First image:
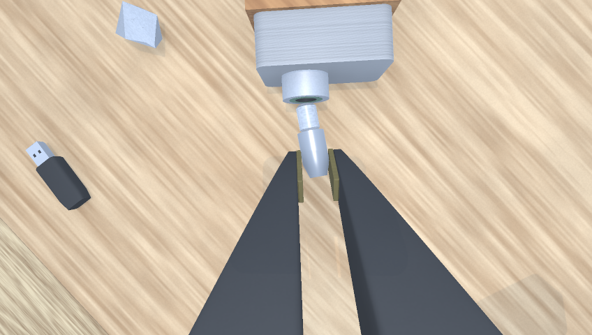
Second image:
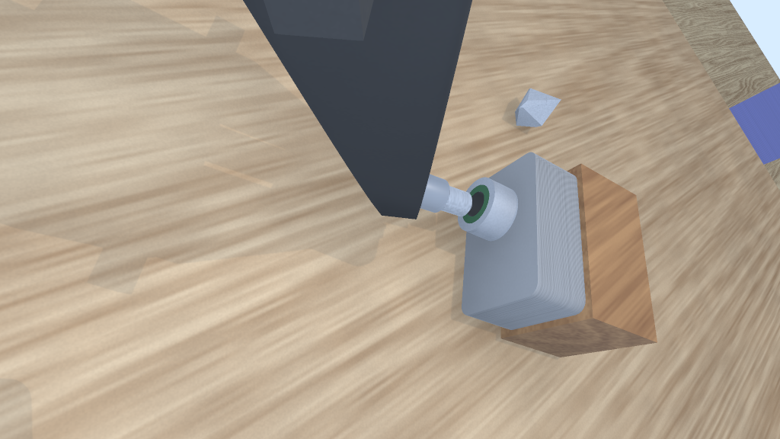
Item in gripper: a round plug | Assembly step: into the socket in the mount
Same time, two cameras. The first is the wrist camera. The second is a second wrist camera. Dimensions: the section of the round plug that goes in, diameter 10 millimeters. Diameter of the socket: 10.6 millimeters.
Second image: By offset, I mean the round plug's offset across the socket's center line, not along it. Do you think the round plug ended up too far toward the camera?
No
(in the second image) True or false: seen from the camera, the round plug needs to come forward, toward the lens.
True
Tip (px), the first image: (305, 104)
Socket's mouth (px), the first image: (305, 99)
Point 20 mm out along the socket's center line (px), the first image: (307, 140)
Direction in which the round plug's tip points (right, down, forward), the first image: [-0.18, -0.98, 0.03]
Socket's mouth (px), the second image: (475, 204)
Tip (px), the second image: (466, 205)
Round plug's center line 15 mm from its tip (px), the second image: (436, 195)
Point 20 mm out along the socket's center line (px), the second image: (433, 184)
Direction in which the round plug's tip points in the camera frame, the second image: [0.83, 0.25, 0.50]
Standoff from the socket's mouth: 1.6 mm
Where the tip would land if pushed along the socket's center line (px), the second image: (469, 206)
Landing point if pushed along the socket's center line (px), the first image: (305, 101)
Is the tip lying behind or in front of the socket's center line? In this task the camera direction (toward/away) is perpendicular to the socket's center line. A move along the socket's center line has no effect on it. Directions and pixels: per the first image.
Behind
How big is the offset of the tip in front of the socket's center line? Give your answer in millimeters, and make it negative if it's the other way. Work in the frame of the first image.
-3.7
